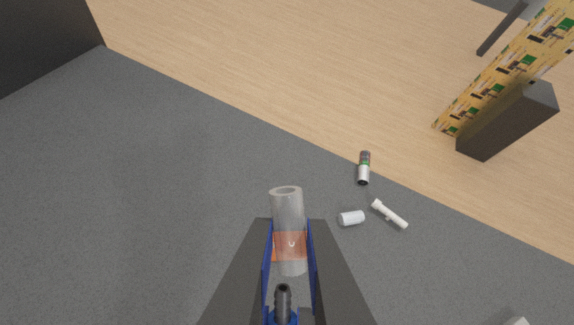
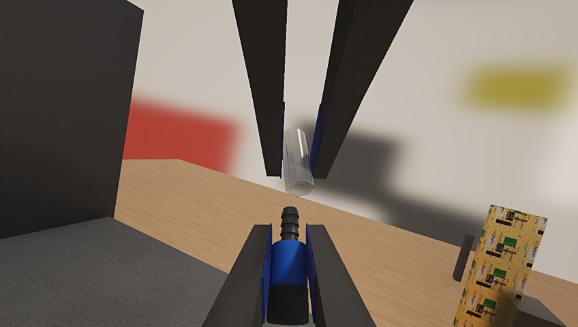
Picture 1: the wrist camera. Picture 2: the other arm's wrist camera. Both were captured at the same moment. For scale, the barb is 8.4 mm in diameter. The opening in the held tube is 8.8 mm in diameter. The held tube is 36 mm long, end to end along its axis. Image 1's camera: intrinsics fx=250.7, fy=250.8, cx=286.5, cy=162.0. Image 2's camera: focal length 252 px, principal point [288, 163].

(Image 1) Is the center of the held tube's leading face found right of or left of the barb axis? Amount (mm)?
right, 4.5 mm
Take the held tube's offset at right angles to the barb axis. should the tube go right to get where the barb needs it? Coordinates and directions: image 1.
no
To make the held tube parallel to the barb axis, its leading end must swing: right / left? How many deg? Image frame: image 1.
left, 7 degrees
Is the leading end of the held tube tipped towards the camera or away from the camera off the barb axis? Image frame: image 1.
towards
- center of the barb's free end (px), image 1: [282, 287]
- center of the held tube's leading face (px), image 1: [293, 267]
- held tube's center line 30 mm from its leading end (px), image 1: [286, 203]
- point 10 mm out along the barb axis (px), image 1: [283, 268]
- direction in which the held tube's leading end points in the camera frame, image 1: [0.10, 0.98, 0.18]
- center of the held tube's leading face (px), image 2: [300, 189]
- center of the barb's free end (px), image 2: [290, 209]
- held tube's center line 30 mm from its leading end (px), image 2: [293, 144]
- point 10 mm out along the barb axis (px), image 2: [290, 191]
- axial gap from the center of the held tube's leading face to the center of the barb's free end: 11.2 mm
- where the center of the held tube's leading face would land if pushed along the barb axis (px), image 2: [300, 209]
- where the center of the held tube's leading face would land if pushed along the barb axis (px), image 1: [292, 288]
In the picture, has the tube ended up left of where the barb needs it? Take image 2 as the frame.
No
